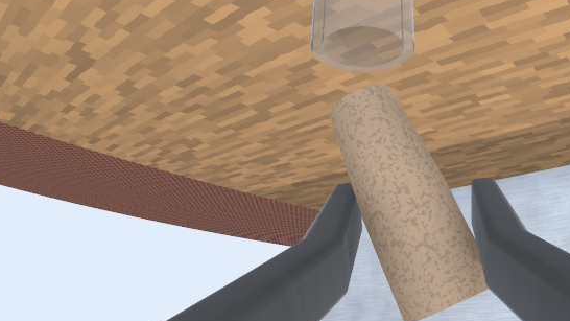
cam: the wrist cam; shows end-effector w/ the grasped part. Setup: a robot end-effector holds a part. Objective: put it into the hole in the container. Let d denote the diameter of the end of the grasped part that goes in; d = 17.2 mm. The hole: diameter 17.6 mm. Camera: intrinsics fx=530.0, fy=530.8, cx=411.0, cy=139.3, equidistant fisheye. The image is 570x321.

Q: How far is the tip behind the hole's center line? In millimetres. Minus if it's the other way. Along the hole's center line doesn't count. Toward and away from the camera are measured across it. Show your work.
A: Tip at (361, 103), hole at (362, 47)
Gap along the axis ≈ 13.7 mm
Pushed straight in, it lands at (361, 44)
Its miss has a component of 3.2 px toward the viewer
Scale that way ≈ 2.32 px/mm
Offset = 3.2 / 2.32 = 1.4 mm
Answer: -1.4
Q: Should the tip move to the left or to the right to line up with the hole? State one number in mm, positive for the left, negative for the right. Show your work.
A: Tip at (361, 103), hole at (362, 47)
Gap along the axis ≈ 13.7 mm
Pushed straight in, it lands at (361, 44)
Its miss has a component of 0.9 px to the left
Scale that way ≈ 4.68 px/mm
Offset = 0.9 / 4.68 = 0.2 mm
Answer: -0.2
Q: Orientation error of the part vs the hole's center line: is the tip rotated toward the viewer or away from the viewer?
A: Away
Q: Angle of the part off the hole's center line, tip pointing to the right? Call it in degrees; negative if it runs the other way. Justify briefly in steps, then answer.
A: Tip at (361, 103)
30 mm back along its center line: (422, 240)
If it were straight, that would be at (362, 253)
The difference has a component of 59.7 px to the right
At about 5.41 px/mm, that's 59.7 / 5.41 = 11.0 mm
Its back end leans asin(11.0 / 30) = 22° that way, so its tip points to the left
Answer: -22
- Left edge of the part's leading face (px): (329, 115)
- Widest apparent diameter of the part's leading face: 67 px
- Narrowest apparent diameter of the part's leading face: 28 px
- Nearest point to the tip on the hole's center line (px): (362, 106)
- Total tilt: 22°
